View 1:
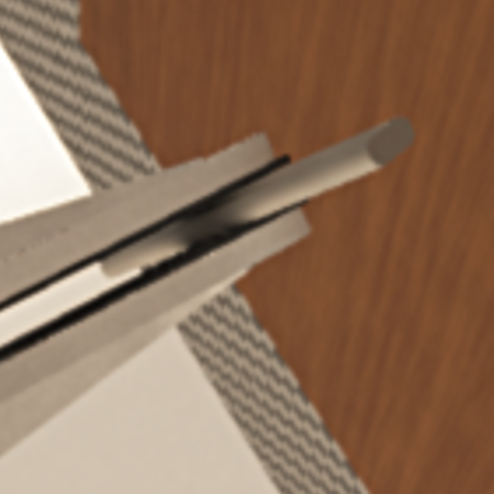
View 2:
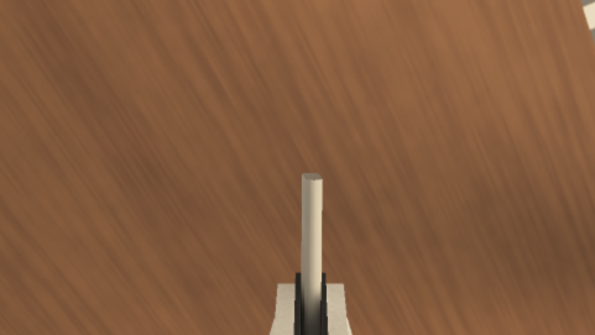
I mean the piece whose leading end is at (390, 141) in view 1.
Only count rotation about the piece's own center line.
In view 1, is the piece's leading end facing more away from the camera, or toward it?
Toward
